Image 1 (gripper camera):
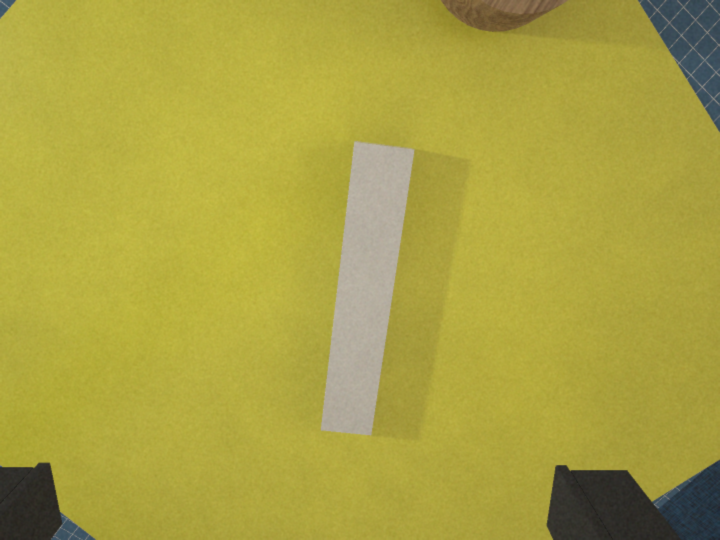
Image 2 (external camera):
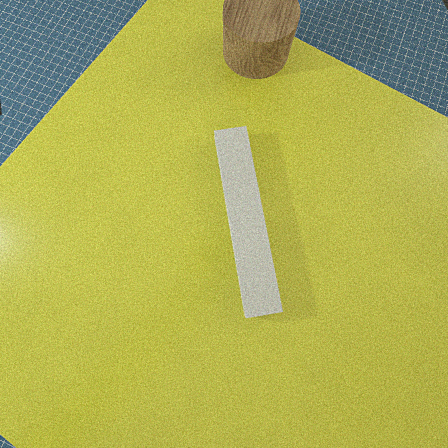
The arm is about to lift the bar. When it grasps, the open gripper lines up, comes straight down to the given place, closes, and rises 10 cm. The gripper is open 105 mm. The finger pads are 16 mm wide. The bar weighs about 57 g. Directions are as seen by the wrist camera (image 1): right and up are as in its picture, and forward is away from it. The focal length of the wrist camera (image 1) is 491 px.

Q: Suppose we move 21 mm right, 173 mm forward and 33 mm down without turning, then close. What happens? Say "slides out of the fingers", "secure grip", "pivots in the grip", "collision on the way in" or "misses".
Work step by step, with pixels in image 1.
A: Open fingertips: [283, 411] and [468, 412]
Their height above the table: 7 mm
Way in: clear.
The fingers overlap it by 7 mm from their tips.
Width at the pads: 27 mm
Once gripped, the pads press on it head-on.
Weight: about 57 g
Center of mass: [363, 297], 70 mm horizontally from the middle of where it's gripped
The pads can hold that.
Answer: secure grip

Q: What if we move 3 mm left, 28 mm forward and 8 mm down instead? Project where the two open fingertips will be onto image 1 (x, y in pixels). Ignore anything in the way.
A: [112, 475] and [499, 477]

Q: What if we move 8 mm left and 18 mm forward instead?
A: [70, 460] and [491, 462]
